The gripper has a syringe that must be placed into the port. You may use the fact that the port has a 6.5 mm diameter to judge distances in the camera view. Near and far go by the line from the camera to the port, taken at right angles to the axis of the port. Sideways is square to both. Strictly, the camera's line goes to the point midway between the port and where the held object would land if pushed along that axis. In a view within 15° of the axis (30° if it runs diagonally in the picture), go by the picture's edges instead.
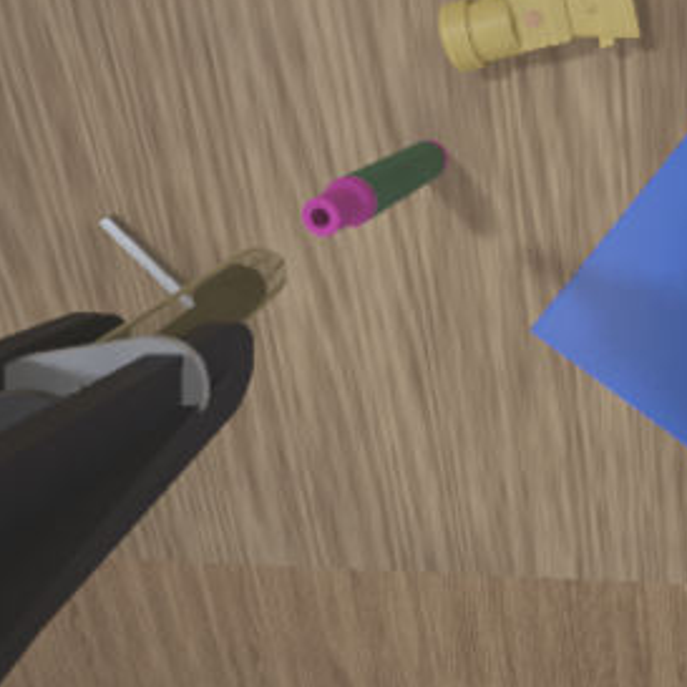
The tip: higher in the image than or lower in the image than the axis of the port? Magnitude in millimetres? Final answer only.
4.2 mm lower
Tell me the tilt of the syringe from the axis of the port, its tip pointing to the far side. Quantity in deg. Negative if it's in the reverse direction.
20
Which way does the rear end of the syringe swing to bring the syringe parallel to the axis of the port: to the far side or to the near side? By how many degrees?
20° to the far side
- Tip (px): (276, 260)
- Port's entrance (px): (320, 218)
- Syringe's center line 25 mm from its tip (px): (239, 288)
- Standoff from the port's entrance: 28.7 mm
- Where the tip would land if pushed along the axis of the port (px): (335, 224)
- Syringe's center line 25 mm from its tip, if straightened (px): (203, 302)
